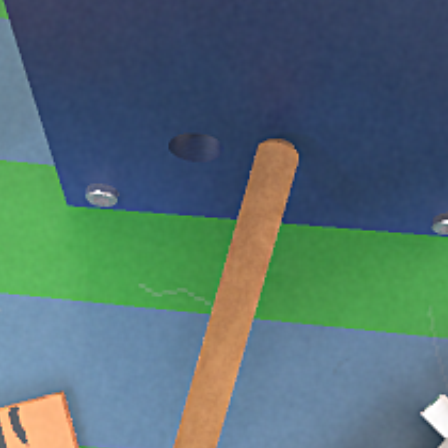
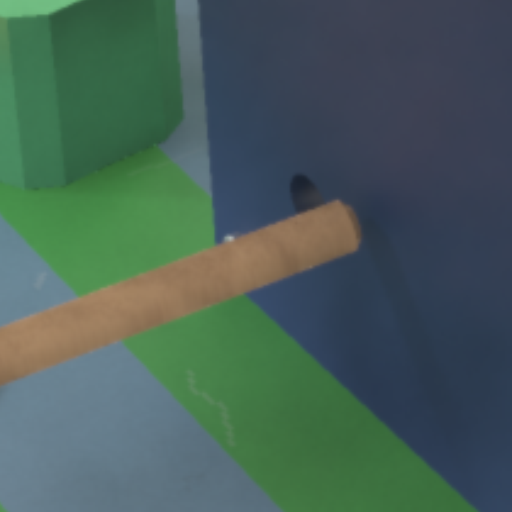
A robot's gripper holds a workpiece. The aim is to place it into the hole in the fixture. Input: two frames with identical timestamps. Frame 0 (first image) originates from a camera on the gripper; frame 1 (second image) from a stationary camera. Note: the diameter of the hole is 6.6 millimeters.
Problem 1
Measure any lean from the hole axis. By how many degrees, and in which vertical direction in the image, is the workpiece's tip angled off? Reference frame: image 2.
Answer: 3° down
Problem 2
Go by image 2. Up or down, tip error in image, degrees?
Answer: Down 3°
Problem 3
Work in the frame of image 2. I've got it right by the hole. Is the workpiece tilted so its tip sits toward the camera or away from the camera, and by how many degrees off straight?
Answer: Tip toward the camera, 12°
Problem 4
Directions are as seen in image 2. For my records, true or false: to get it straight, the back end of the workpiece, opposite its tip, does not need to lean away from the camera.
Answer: True
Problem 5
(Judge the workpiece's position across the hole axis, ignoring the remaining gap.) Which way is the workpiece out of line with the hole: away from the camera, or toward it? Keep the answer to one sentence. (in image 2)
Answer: It is out of line toward the camera.
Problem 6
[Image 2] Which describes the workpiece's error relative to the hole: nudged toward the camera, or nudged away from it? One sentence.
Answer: It's nudged toward the camera.
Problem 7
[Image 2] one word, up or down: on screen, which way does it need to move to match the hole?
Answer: up
